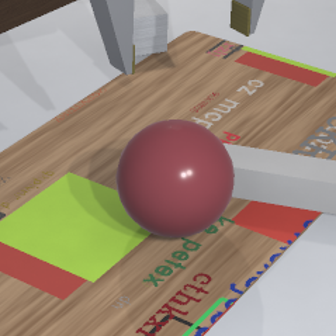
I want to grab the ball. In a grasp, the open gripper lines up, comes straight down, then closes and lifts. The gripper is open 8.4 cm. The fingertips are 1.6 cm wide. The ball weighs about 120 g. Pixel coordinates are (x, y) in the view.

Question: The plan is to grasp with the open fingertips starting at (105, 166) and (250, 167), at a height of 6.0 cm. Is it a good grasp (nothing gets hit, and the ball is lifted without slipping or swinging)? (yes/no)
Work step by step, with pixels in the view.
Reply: Way in: clear.
The fingers overlap it by 0.8 cm from their tips.
They meet a corner or a slope.
That's too steep for friction to hold.
Answer: no
